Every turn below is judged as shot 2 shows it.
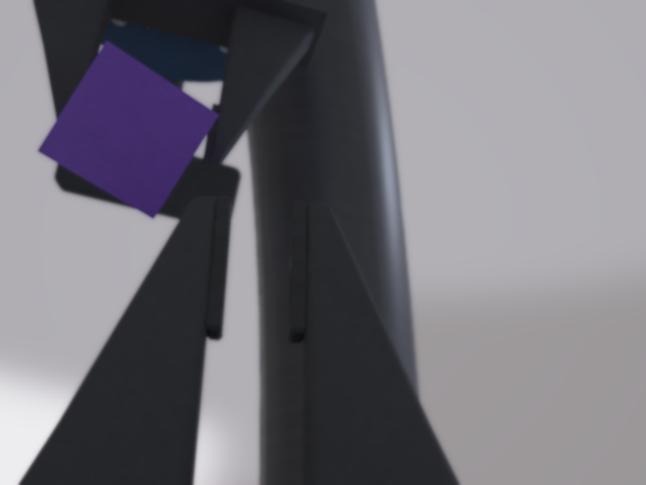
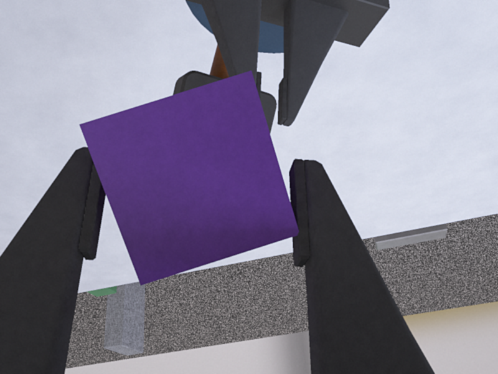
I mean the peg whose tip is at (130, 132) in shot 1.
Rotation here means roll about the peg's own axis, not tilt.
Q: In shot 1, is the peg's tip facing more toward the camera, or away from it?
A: toward
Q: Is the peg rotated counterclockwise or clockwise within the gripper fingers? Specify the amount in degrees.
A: 21.0 degrees counterclockwise
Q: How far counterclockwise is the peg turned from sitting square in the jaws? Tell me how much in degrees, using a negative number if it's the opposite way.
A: +21.0
